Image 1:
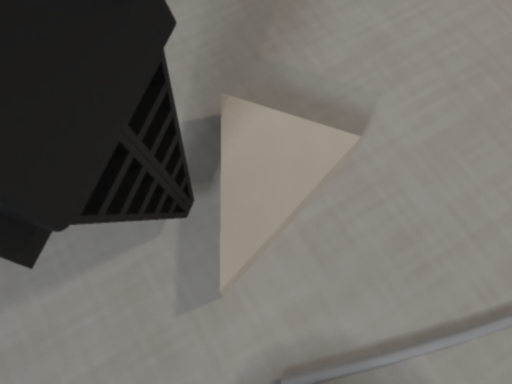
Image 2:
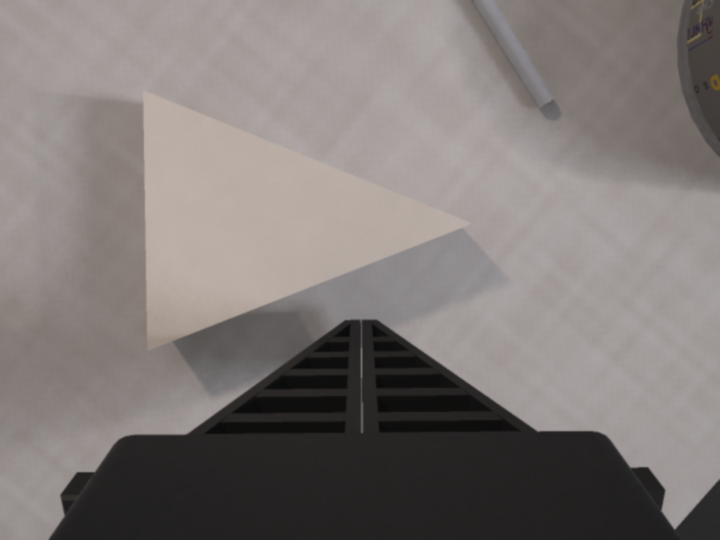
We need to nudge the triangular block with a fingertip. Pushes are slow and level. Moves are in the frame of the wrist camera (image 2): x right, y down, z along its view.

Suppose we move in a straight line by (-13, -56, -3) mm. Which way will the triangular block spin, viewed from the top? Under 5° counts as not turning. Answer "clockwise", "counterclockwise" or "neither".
counterclockwise

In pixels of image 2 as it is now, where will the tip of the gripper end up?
(310, 131)

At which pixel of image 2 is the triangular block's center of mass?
(260, 223)

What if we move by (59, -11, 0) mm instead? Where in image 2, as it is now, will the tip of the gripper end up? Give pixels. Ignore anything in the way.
(588, 304)

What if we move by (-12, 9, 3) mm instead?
(314, 382)

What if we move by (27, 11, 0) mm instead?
(466, 388)

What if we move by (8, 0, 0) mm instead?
(393, 348)

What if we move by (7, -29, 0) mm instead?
(389, 235)
